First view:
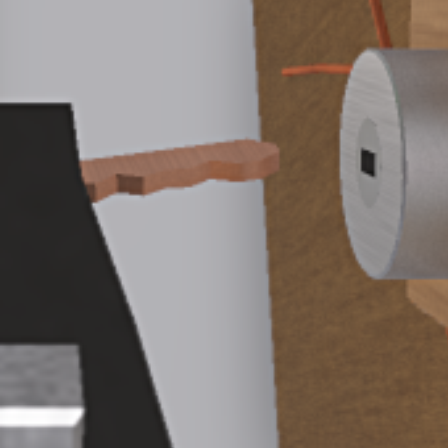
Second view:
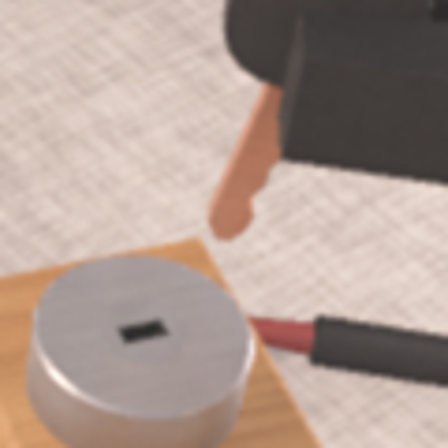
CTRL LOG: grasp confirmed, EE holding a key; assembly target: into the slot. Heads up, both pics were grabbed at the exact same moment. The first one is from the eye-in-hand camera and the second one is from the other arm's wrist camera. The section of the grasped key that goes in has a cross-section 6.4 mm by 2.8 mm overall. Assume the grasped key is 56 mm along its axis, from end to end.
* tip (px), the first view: [277, 156]
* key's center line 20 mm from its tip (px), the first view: [126, 176]
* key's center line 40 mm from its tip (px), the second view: [317, 31]
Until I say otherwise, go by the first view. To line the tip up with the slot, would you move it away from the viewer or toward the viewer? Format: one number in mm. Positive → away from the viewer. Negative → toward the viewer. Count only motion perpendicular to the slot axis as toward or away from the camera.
11.1
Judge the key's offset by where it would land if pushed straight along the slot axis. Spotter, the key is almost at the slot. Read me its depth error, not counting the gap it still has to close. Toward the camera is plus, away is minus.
+11.1 mm
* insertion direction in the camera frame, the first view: [1.00, 0.00, 0.00]
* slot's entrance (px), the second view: [143, 331]
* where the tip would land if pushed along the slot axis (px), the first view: [392, 156]
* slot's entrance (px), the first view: [368, 162]
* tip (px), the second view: [222, 233]
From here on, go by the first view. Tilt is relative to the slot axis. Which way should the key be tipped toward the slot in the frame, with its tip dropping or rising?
dropping
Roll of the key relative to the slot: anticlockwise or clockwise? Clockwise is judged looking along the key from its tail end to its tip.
clockwise
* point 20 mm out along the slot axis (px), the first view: [223, 162]
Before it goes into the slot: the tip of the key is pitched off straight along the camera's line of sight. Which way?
Away from the lens
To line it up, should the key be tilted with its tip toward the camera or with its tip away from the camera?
Tilt it 6.2° with its tip toward the camera.
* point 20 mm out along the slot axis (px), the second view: [161, 232]
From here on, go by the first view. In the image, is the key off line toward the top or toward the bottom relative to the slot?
Toward the top
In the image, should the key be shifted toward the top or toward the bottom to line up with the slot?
Toward the bottom
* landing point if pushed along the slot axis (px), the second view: [207, 306]
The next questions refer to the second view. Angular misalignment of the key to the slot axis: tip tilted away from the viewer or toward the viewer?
away
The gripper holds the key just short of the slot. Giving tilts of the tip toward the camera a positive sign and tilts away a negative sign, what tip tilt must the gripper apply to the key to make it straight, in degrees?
+2.0°
